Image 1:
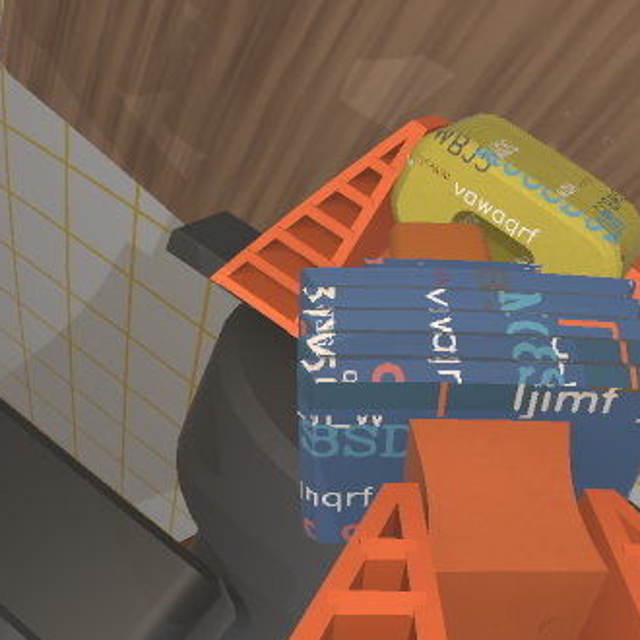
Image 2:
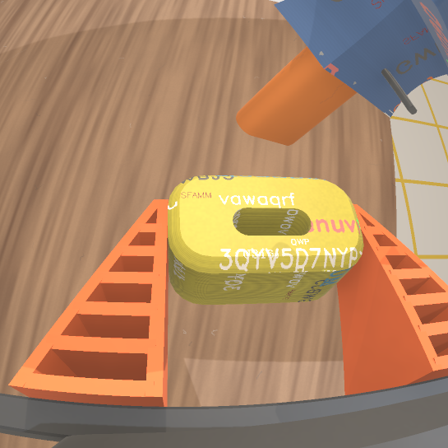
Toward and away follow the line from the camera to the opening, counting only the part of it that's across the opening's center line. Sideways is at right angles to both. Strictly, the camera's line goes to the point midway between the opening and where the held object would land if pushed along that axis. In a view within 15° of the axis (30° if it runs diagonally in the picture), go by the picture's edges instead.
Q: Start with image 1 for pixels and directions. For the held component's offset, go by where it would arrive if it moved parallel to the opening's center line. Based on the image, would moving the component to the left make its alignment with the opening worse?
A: Yes
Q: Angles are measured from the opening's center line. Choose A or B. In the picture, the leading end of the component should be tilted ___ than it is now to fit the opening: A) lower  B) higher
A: A
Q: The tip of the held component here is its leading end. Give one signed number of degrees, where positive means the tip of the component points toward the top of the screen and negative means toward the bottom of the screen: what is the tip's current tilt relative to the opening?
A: 10
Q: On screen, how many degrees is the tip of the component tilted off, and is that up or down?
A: 10°, up
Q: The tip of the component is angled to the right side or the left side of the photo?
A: It is angled to the left side.
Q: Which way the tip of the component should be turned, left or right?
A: It should be turned to the right.
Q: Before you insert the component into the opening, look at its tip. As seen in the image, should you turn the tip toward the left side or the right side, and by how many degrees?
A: The right side, 31 degrees
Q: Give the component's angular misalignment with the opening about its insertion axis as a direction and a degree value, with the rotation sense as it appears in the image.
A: anticlockwise 19 deg
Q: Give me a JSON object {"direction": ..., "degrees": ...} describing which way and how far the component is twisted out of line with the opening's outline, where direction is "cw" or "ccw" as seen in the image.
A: {"direction": "ccw", "degrees": 19}
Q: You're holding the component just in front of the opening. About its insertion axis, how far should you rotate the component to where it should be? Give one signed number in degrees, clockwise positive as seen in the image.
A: +19°
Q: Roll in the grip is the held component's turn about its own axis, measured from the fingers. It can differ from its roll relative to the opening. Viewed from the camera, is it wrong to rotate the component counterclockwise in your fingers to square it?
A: Yes
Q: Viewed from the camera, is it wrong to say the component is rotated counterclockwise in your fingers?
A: No
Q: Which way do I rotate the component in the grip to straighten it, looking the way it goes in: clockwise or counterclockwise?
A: clockwise
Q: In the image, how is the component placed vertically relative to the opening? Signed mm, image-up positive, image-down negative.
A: +7 mm
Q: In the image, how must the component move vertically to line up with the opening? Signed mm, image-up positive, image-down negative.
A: -7 mm
